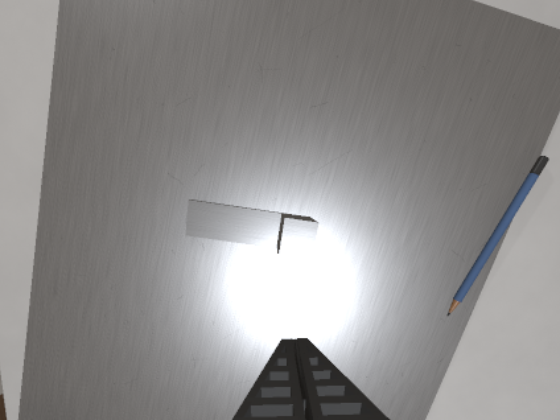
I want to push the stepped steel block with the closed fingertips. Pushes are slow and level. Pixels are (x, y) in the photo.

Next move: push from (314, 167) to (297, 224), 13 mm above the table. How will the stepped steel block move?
It slides, and turns clockwise by about 35° (seen from above).
